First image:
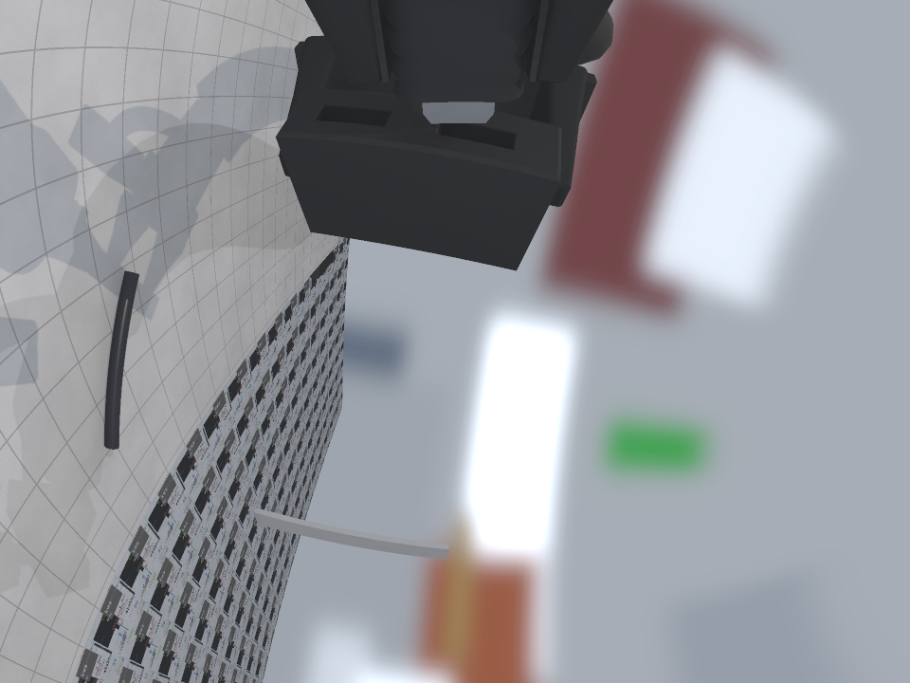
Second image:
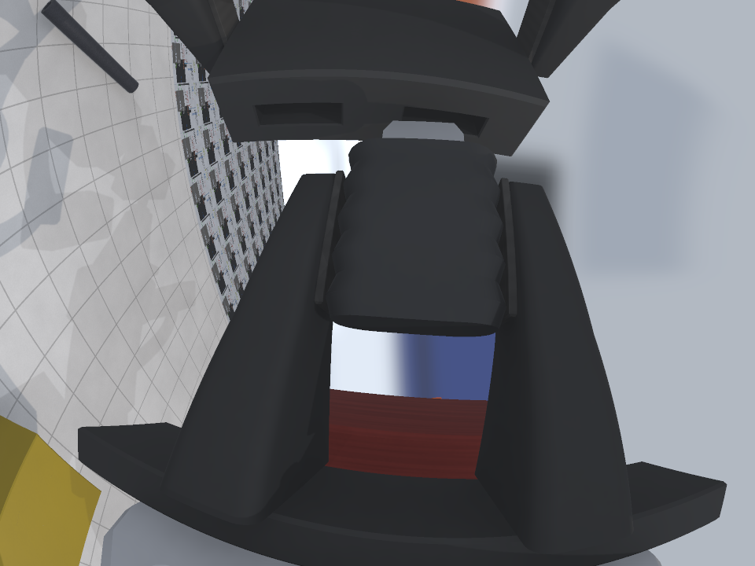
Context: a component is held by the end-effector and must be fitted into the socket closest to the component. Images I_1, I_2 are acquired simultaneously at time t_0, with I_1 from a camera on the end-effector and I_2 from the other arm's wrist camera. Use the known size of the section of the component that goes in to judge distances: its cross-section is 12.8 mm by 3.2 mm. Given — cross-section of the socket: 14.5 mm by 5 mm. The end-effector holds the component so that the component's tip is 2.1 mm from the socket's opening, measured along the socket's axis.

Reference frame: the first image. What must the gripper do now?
Tilt the component's tail end 6° right, pivoting on its tip. Roll it 11° clockwise, as seen from its tail end. Move the component 3.9 mm right. Then guide it straight in.
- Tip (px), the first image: [458, 119]
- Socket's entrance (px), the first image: [476, 132]
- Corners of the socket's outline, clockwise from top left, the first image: [442, 117], [515, 132], [512, 148], [436, 133]
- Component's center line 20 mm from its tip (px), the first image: [458, 25]
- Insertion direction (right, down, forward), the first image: [-0.10, 0.31, 0.94]
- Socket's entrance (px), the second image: [443, 122]
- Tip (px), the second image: [423, 126]
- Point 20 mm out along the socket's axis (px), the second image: [458, 223]
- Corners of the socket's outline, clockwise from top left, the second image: [404, 107], [487, 118], [477, 136], [400, 127]
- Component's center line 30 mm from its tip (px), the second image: [415, 304]
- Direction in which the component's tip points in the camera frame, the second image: [0.09, -0.95, 0.28]
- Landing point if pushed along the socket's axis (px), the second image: [422, 118]
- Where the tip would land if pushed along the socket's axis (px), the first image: [457, 127]
